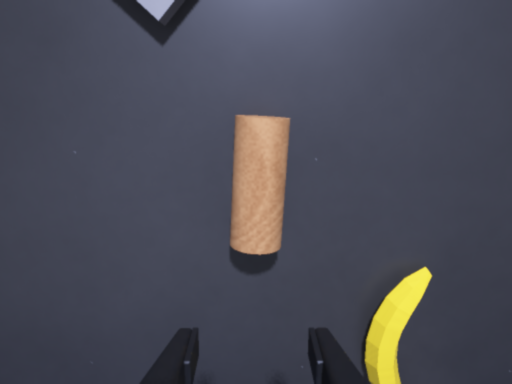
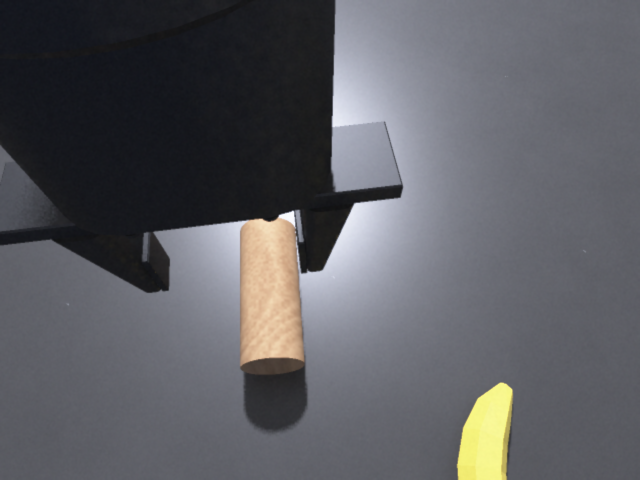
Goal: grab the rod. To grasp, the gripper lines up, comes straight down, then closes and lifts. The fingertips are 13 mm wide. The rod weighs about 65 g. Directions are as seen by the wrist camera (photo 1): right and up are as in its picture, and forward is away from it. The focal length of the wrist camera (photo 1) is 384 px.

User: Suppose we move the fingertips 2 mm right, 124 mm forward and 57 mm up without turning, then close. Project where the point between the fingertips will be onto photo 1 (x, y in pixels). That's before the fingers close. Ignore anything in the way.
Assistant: [256, 201]

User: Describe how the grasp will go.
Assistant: It's held firmly, and lifts cleanly.
